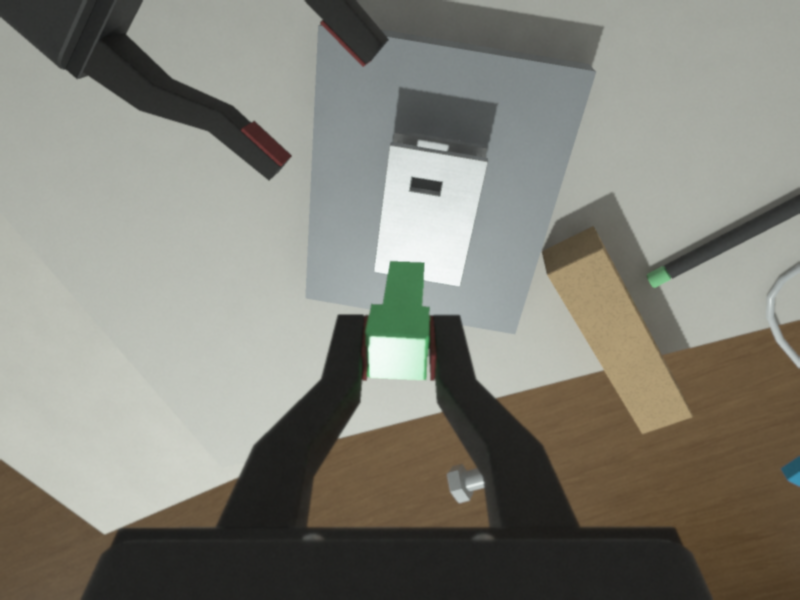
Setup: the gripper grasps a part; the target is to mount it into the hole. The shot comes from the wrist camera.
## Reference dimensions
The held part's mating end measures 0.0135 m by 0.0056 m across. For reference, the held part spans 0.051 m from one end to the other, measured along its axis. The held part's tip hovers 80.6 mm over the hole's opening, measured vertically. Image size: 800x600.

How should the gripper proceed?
Swing the part's rear end 3° left and 4° toward the camera, pivoting on its tip. Twist it 7° clockwise, as seen from its rear end. Move the part 1.4 mm right and 1.4 mm toward the camera. Then slide it straight in.
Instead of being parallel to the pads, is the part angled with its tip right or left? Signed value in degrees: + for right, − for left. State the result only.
4
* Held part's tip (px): (407, 267)
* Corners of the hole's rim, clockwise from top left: (411, 177), (442, 182), (439, 196), (409, 190)
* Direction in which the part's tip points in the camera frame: [0.07, -0.59, 0.80]
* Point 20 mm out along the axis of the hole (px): (422, 202)
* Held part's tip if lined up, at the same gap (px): (411, 264)
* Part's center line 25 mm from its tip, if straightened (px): (400, 302)
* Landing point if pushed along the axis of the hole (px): (422, 188)
